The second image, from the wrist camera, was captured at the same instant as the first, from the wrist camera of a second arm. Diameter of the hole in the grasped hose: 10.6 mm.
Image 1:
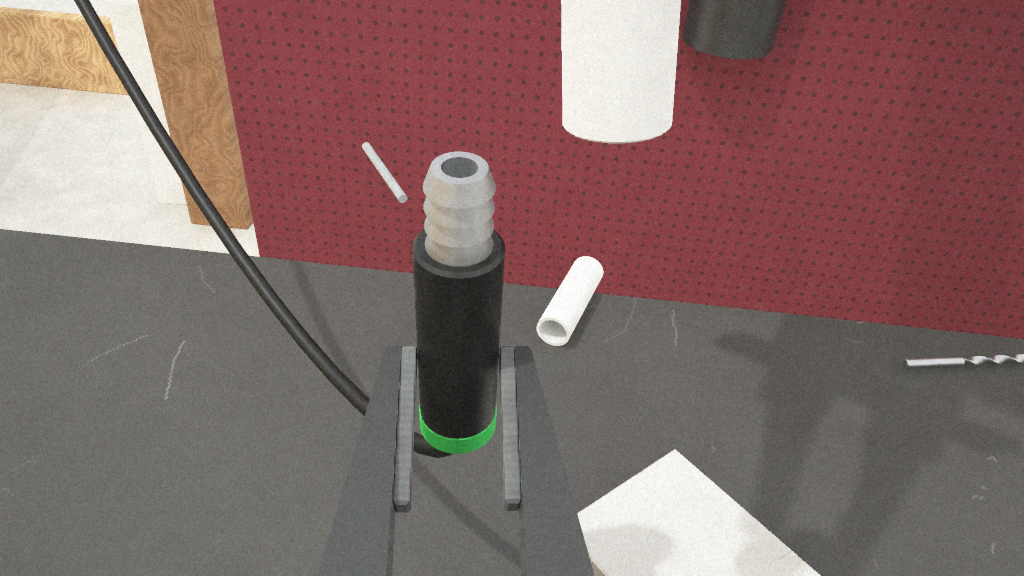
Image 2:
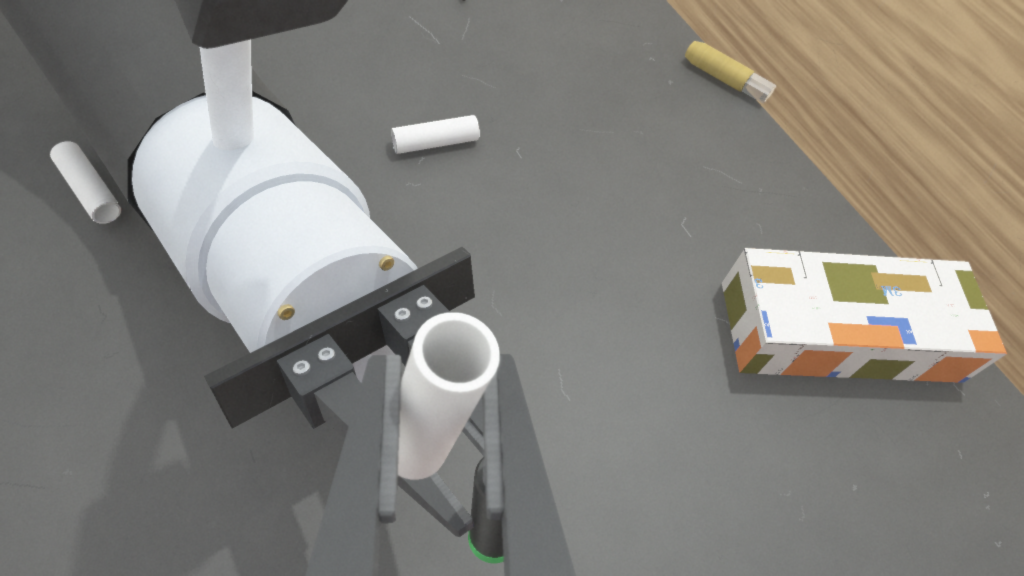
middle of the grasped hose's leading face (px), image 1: (616, 124)
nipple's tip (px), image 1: (459, 167)
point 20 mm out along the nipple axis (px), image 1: (460, 23)
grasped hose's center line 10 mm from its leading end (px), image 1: (619, 38)
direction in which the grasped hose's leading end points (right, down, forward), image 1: [0.05, 0.84, 0.54]
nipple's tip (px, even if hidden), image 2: (508, 451)
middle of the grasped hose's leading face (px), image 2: (414, 447)
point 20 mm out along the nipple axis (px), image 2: (516, 408)
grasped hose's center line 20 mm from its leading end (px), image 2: (430, 410)
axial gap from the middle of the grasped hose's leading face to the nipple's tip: 11 mm
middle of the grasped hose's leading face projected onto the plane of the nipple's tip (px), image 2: (416, 470)
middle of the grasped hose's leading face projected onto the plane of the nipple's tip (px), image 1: (603, 202)
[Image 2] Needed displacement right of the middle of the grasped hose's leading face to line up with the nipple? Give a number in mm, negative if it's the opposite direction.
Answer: +20
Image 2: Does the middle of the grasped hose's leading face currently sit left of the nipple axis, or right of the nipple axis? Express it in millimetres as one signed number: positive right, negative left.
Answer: -20
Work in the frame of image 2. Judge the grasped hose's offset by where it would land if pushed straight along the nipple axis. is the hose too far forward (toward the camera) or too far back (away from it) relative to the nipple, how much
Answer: too far forward, 5 mm
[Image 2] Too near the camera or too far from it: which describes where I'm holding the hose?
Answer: Too near the camera.
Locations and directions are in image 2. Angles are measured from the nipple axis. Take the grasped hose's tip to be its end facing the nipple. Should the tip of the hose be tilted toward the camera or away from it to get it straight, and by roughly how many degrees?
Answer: Toward the camera, 5°
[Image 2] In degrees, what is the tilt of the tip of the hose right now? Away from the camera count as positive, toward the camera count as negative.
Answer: +5°
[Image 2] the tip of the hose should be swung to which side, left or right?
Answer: right
